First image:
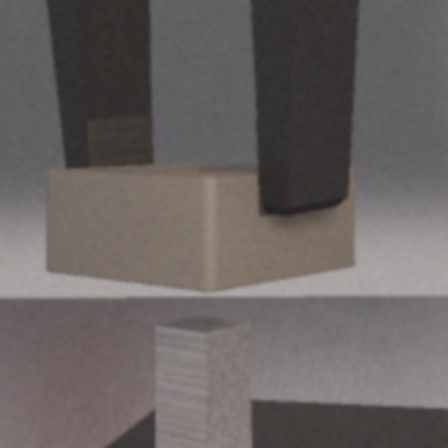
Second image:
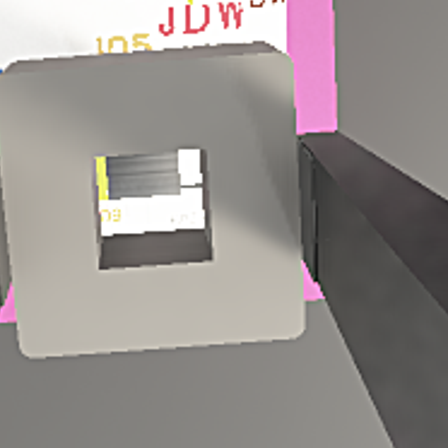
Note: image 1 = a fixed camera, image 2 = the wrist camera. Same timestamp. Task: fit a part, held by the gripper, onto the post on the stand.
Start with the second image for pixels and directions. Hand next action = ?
It's lined up and straight, so slide it straight on.
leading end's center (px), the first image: [202, 268]
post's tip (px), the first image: [203, 324]
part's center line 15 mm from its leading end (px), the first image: [202, 183]
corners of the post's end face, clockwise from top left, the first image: [155, 325], [201, 316], [250, 322], [205, 333]
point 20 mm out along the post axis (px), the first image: [202, 211]
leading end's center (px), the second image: [149, 181]
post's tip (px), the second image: [142, 161]
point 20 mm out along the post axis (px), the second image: [143, 191]
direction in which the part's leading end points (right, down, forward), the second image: [0.00, -0.22, 0.98]
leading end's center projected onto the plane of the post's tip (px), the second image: [148, 167]
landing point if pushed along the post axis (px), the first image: [202, 325]
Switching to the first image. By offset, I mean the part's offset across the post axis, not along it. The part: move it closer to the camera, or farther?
Farther
